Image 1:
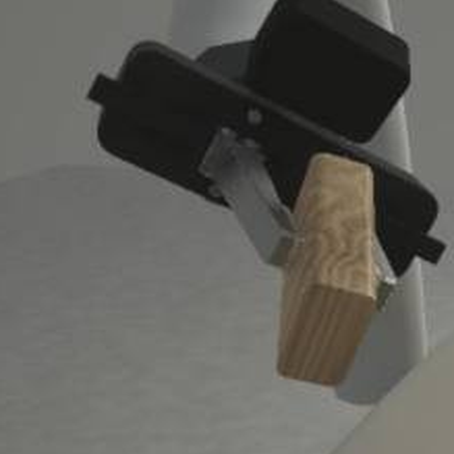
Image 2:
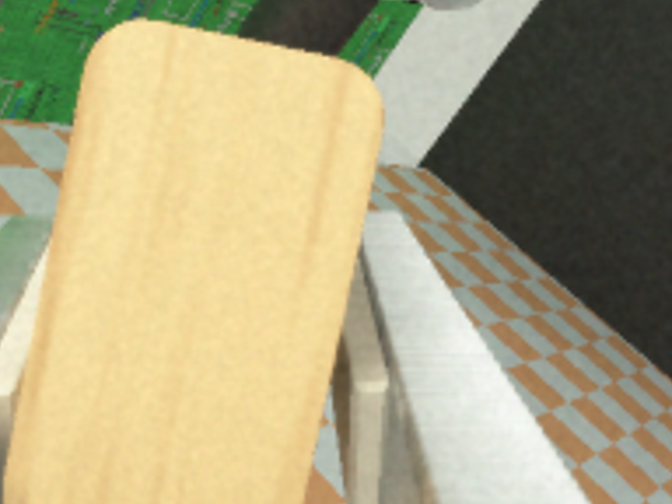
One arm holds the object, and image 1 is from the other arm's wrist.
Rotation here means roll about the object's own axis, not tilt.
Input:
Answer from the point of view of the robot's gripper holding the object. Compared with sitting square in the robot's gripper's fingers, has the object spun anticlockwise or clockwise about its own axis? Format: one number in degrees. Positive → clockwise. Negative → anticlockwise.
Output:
12

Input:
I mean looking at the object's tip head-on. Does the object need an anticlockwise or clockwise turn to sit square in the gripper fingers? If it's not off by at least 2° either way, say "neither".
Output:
Clockwise
